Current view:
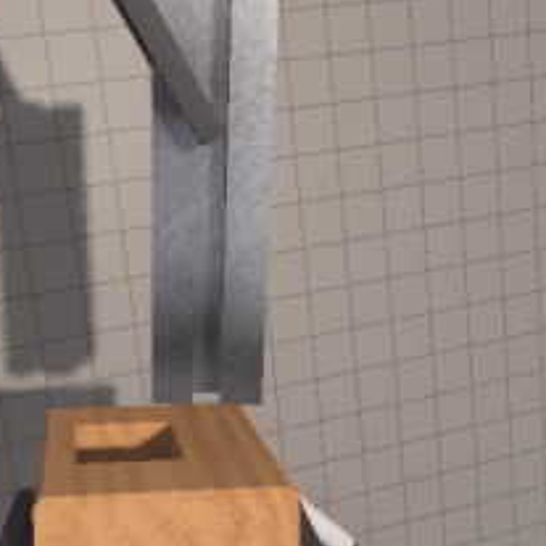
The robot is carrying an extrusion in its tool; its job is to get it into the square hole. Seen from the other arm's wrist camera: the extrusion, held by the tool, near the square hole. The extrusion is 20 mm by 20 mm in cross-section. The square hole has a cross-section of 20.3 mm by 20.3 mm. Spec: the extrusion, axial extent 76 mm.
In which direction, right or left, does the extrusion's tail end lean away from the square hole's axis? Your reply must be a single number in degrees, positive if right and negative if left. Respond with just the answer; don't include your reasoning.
+1

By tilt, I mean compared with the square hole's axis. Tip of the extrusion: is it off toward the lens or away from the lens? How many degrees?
Away from the lens, 4°
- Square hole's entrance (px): (126, 441)
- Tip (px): (204, 384)
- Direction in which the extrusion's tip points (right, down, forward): [0.01, 0.97, 0.25]
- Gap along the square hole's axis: 11 mm
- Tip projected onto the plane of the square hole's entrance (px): (204, 440)
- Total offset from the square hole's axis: 15 mm
